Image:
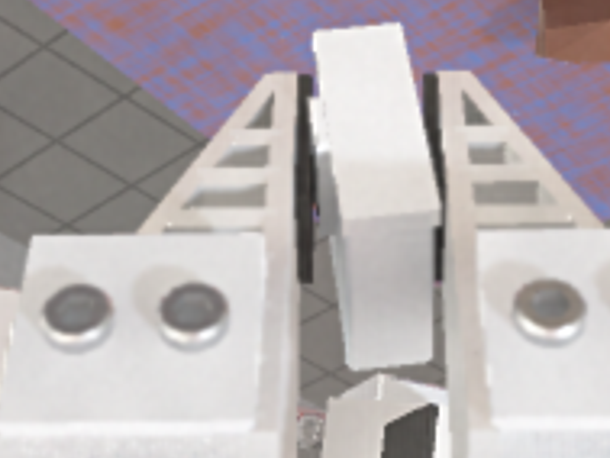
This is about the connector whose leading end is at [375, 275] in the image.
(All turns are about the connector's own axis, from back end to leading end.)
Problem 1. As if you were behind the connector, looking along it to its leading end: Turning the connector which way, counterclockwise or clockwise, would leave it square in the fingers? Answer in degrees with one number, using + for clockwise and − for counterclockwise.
7

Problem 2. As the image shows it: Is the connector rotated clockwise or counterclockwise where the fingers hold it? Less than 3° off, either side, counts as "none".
counterclockwise

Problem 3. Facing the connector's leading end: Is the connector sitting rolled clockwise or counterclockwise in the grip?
clockwise

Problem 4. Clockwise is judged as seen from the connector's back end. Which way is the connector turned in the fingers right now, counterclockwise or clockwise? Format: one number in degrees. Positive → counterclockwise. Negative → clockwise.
7
